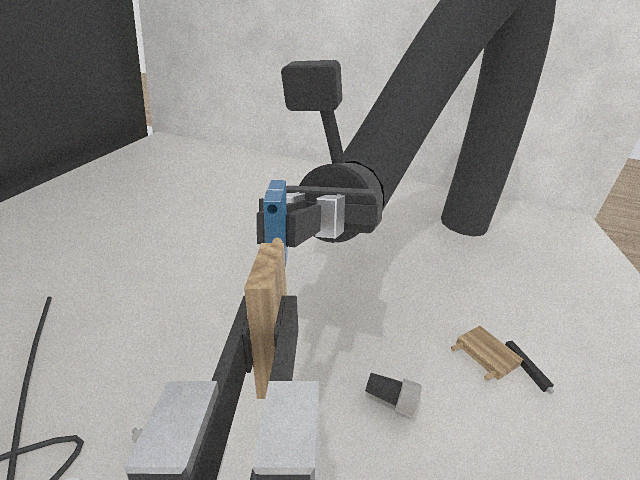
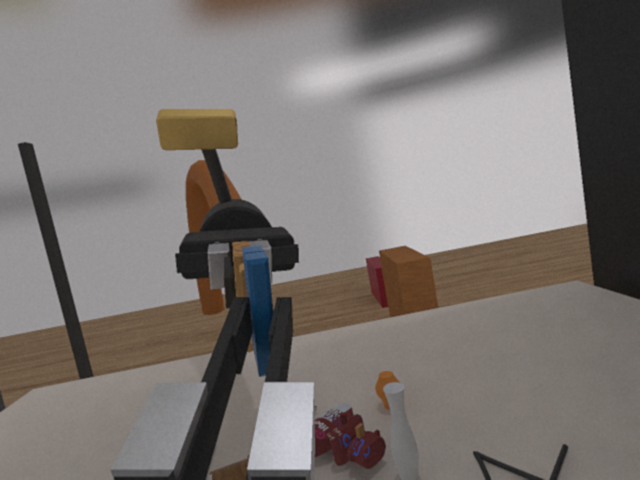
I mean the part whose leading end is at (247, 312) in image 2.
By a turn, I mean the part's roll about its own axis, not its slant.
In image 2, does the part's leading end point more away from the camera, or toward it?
Toward
